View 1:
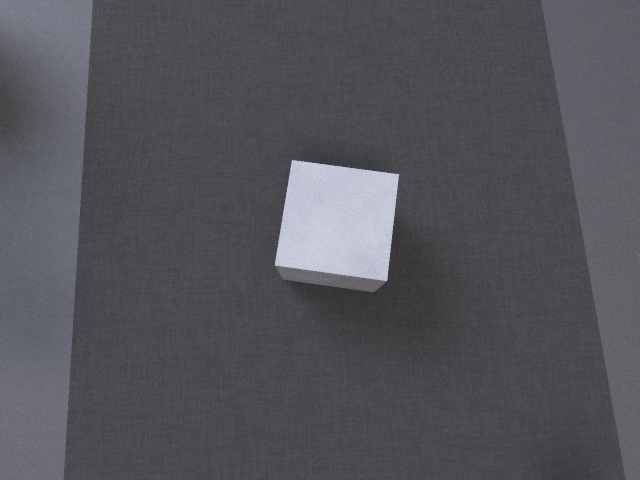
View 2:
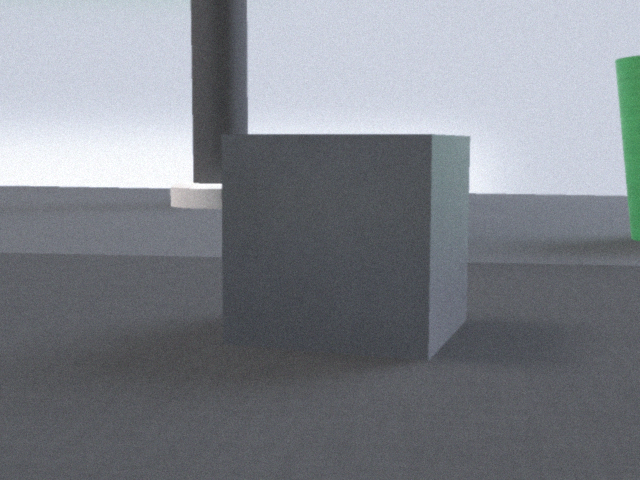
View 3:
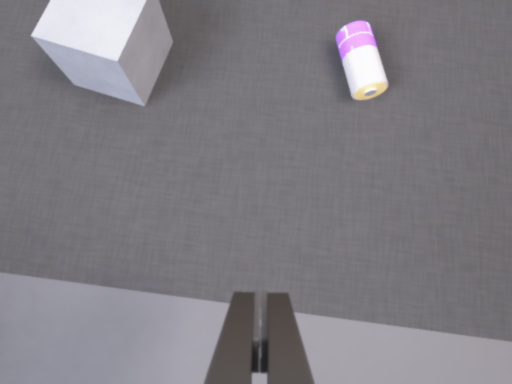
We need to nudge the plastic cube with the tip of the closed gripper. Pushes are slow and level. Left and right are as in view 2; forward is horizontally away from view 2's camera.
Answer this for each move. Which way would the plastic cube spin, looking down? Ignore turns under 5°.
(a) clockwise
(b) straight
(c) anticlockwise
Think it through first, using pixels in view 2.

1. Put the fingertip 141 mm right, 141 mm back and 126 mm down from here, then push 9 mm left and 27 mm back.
Center of mass: (353, 234)
Path: (455, 277) to (439, 290)
Looking along the push, its line passes 22 mm left of the center of mass.
Pushing on the left turns it clockwise.
Answer: a
